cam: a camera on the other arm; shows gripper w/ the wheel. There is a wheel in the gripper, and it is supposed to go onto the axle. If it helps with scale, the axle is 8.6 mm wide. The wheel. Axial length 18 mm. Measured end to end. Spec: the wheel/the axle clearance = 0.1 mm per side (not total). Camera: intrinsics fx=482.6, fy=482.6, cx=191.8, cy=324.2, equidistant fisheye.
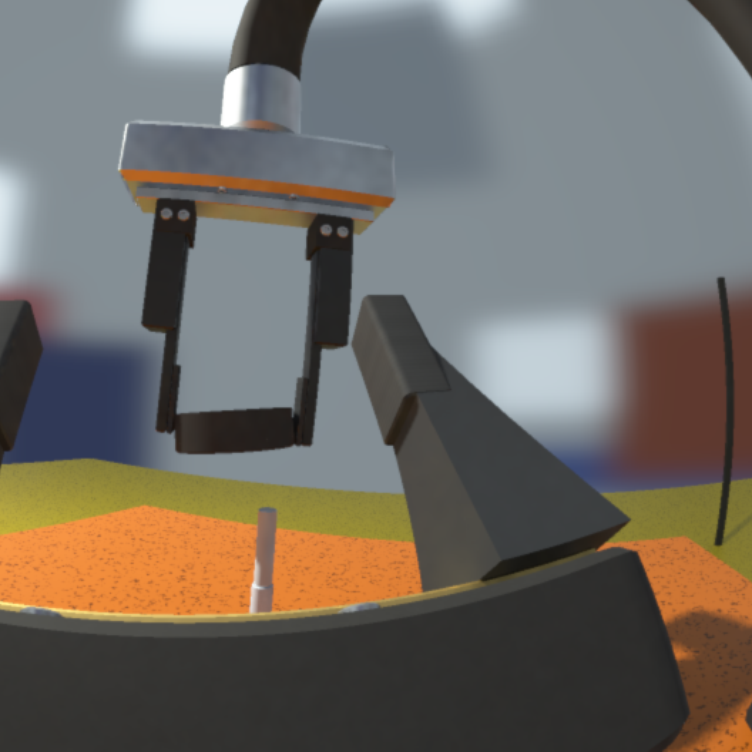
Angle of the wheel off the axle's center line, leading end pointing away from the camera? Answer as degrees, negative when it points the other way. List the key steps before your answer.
If it were straight, the wheel would be seen about 84° from end-on
It's seen about 87° from end-on
Its rear end leans 87 - 84 = 3° farther from the camera, so its leading end points closer to the camera
So: -3
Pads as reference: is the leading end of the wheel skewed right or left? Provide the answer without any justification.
Right
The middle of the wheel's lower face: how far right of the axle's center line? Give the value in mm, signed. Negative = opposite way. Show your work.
Leading end at [235, 449], axle at [267, 509]
Gap along the axis ≈ 25.5 mm
Pushed straight on, it lands at [232, 501]
Its miss has a component of 35.5 px left
Scale that way ≈ 2.15 px/mm
Offset = 35.5 / 2.15 = 16.5 mm
So: -16.5
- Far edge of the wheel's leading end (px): [237, 446]
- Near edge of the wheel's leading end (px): [232, 453]
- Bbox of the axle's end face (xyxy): [259, 507, 276, 510]
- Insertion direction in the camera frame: [-0.04, 0.99, -0.15]
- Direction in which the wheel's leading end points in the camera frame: [0.05, 0.98, -0.21]
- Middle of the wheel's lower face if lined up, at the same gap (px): [270, 453]
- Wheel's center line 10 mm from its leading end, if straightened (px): [235, 428]
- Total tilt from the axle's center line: 6°
